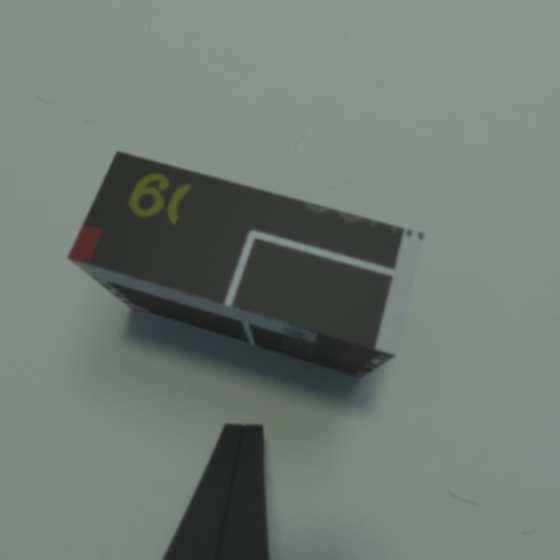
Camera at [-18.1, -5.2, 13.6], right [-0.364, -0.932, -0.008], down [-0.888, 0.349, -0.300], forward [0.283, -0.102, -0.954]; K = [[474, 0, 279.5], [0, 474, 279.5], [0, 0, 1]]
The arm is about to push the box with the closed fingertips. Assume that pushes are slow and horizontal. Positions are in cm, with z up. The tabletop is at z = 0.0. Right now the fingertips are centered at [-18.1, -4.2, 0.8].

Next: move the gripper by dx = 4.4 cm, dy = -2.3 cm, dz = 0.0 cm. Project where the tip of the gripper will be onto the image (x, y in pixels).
[268, 261]

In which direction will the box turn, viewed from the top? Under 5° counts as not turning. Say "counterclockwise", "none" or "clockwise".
counterclockwise

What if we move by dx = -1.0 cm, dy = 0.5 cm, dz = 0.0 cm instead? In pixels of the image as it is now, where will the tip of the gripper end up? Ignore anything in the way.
[239, 489]

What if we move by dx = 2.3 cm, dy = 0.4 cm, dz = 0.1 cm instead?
[200, 364]

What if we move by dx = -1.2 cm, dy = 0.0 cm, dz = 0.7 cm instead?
[259, 492]

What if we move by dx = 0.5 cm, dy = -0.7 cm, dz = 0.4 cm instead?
[263, 413]

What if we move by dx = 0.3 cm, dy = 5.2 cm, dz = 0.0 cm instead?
[42, 512]
